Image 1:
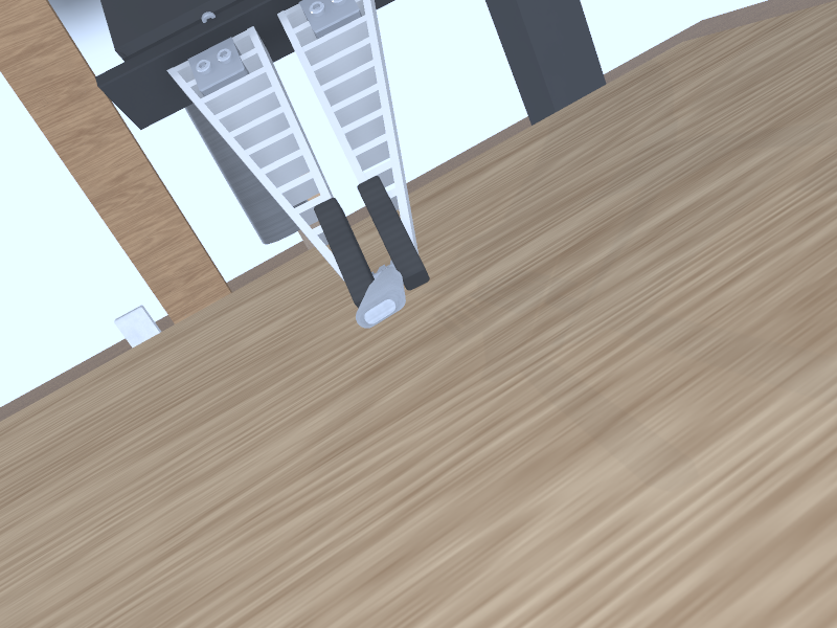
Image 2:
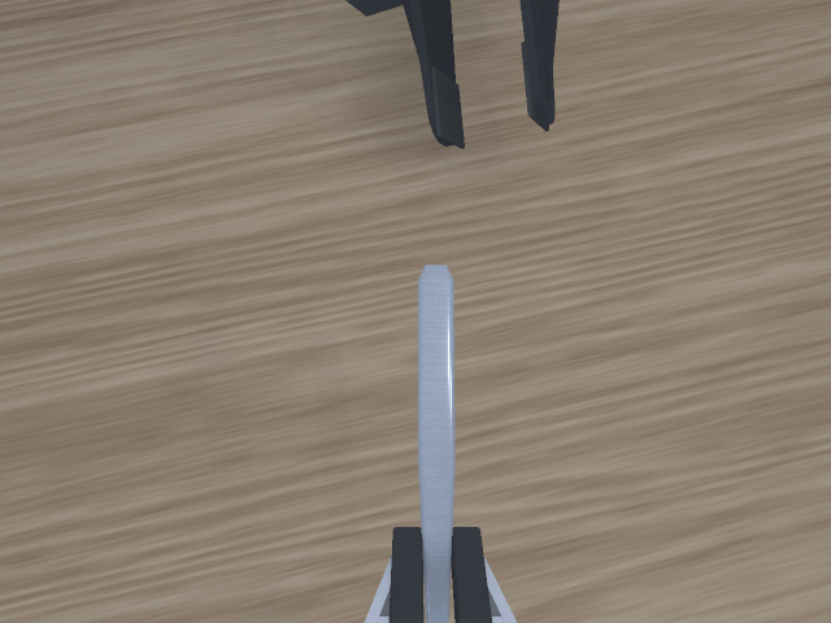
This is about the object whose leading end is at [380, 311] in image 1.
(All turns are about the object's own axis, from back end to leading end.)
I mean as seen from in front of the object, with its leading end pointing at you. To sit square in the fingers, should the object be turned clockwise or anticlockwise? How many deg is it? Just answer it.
Clockwise, 6°
